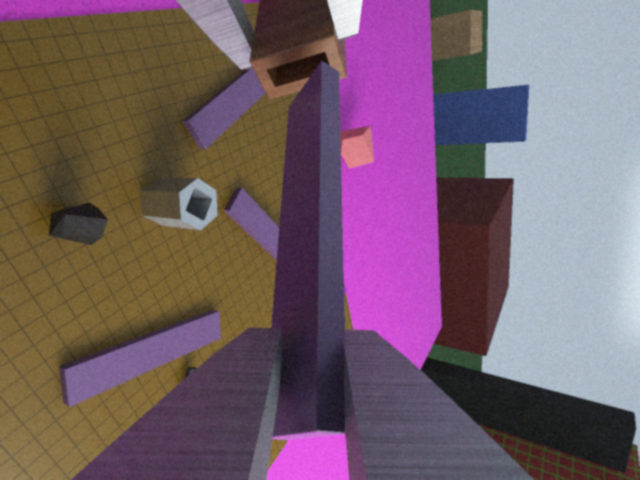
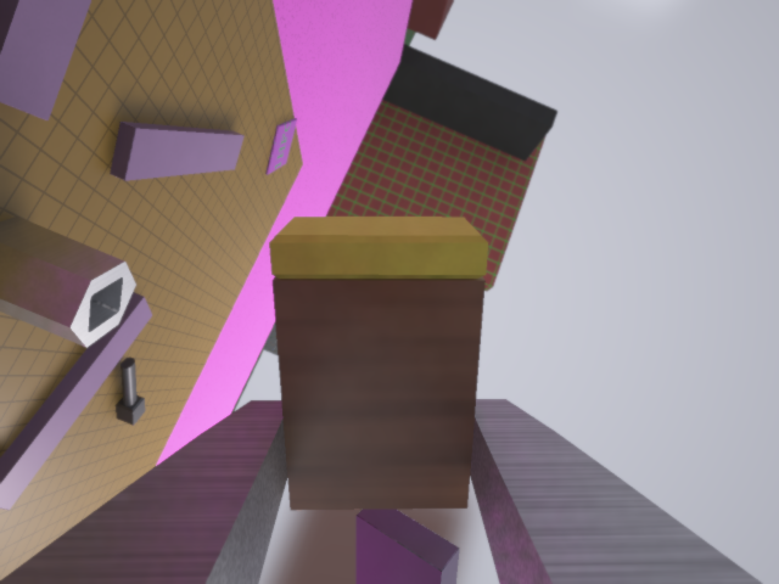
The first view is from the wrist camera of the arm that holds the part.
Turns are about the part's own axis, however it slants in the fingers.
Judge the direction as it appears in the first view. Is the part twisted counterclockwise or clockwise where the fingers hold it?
clockwise

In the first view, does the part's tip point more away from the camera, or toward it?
away

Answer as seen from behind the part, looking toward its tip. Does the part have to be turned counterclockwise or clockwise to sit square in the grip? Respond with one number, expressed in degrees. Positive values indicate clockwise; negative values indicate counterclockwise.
-32

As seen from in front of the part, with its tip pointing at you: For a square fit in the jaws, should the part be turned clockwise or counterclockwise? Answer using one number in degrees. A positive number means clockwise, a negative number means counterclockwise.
32
